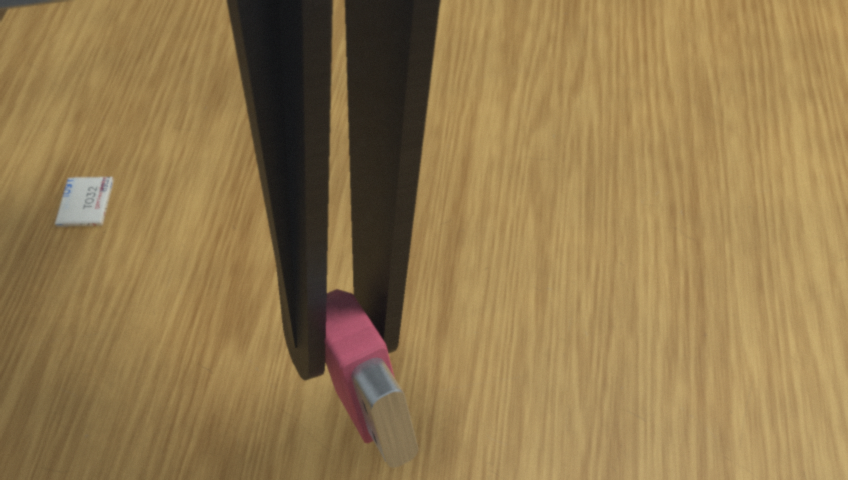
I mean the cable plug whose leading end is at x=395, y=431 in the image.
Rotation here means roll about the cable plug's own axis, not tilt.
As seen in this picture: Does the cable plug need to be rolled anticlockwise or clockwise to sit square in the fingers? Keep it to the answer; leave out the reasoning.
Clockwise
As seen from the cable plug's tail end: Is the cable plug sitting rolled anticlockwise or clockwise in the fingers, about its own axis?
Clockwise
